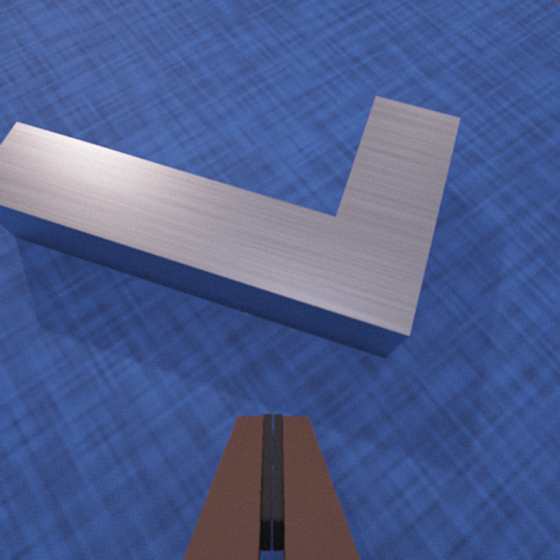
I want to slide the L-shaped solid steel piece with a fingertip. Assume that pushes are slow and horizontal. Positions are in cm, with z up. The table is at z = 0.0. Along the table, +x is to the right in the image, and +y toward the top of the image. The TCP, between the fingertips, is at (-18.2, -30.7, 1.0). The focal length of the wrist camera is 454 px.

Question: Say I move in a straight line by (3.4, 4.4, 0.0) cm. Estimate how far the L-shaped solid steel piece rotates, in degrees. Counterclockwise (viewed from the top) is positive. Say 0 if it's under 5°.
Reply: 18
